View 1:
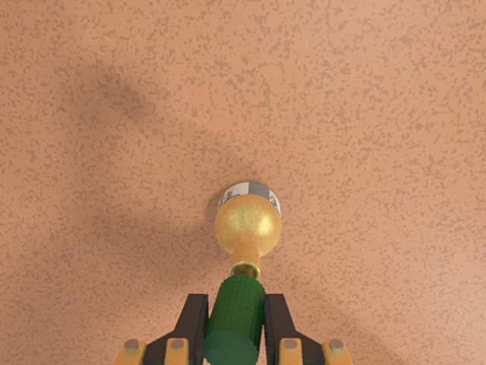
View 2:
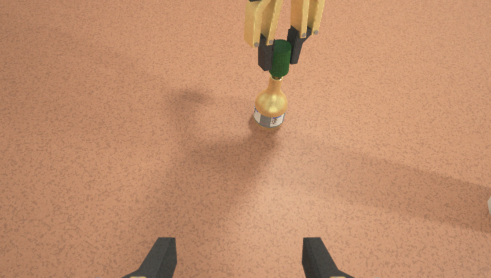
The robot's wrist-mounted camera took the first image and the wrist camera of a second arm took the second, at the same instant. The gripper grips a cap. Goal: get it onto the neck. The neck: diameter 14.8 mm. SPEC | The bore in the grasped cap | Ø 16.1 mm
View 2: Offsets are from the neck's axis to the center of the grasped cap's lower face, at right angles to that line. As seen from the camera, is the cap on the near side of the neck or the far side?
near
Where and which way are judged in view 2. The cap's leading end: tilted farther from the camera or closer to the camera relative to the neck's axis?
farther
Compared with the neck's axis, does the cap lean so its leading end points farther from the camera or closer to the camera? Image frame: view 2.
farther
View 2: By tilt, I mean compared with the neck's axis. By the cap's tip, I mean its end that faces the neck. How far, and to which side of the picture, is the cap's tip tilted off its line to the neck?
5.2° to the right
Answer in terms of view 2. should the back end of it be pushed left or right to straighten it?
right
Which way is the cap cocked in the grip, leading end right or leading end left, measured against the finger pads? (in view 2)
right
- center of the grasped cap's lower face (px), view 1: (242, 294)
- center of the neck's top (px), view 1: (244, 274)
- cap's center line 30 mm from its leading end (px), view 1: (230, 348)
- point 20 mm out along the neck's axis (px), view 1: (242, 304)
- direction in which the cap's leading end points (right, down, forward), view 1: [0.15, -0.38, 0.91]
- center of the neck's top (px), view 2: (276, 75)
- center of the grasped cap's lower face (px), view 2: (278, 70)
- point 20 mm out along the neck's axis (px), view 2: (279, 61)
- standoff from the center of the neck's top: 10.6 mm
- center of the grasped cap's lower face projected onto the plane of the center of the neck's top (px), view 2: (277, 77)
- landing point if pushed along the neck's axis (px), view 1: (243, 278)
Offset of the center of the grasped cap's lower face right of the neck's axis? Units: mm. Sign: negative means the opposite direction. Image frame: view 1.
-0.4
